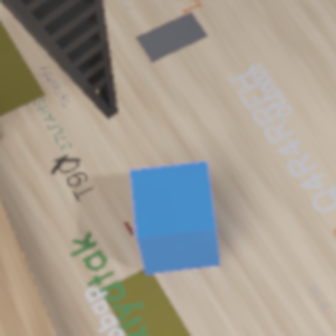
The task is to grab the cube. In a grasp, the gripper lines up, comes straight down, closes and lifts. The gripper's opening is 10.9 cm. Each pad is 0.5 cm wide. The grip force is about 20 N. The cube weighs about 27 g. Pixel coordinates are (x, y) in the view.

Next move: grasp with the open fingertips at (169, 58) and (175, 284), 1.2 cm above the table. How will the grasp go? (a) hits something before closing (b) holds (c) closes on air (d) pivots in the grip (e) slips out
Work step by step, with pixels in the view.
Way in: clear.
The fingers overlap it by 1.9 cm from their tips.
Width at the pads: 3.0 cm
Once gripped, the pads press on it head-on.
Weight: about 27 g
Center of mass: (176, 218), 0.1 cm horizontally from the middle of where it's gripped
The pads can hold that.
Answer: b
